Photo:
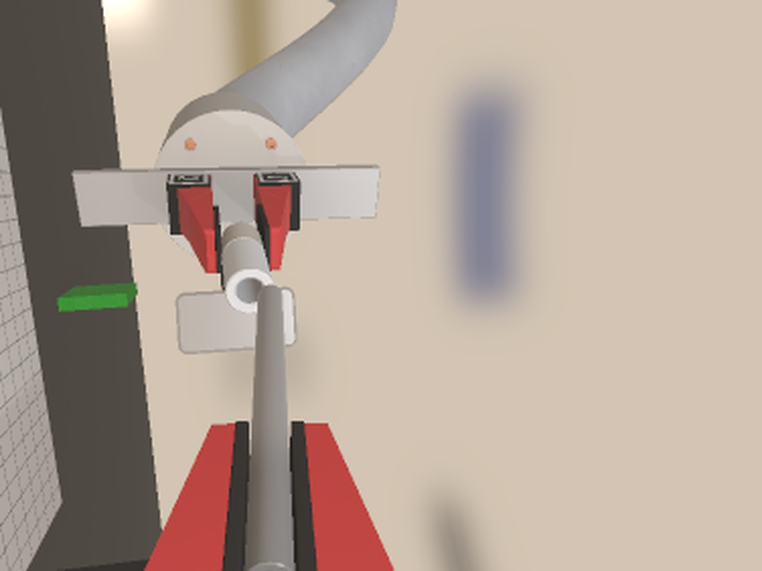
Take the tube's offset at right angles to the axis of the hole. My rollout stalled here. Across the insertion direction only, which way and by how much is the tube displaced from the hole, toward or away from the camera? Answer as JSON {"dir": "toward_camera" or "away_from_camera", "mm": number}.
{"dir": "toward_camera", "mm": 4}
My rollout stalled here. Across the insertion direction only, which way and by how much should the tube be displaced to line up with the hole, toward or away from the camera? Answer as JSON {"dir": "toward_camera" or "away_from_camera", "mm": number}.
{"dir": "away_from_camera", "mm": 4}
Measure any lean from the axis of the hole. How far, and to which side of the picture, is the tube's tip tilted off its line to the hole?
6.6° to the right
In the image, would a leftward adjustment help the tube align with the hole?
Yes
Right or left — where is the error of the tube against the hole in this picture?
Right
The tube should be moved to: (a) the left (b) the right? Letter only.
a
